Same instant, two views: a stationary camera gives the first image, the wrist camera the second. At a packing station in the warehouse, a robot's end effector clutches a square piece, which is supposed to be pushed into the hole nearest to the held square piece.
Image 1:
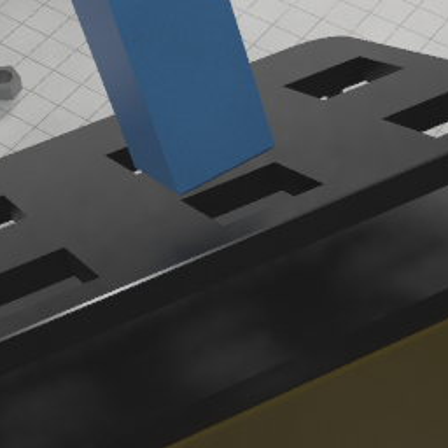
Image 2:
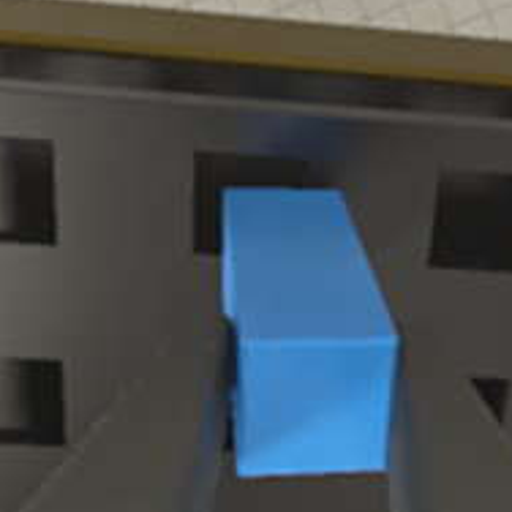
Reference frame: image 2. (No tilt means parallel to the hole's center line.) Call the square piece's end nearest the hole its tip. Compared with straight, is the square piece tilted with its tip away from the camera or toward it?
It's tilted with its tip away from the camera.

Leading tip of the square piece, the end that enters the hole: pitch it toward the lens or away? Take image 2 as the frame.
Toward the lens

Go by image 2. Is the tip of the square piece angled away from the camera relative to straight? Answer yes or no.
yes

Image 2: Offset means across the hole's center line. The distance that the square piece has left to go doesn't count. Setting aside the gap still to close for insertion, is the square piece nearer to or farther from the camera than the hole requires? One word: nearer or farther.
farther

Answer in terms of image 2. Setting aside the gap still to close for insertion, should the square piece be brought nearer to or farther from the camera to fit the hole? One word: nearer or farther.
nearer

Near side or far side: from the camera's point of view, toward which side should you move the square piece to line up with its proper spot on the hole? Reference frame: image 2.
Near side

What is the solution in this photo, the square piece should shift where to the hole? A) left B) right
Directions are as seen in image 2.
A

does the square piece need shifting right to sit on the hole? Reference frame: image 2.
no

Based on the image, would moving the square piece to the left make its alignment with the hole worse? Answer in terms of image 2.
No

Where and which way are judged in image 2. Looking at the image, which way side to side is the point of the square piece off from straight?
Left

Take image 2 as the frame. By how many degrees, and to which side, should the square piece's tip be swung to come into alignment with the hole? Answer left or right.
5.0 degrees, right
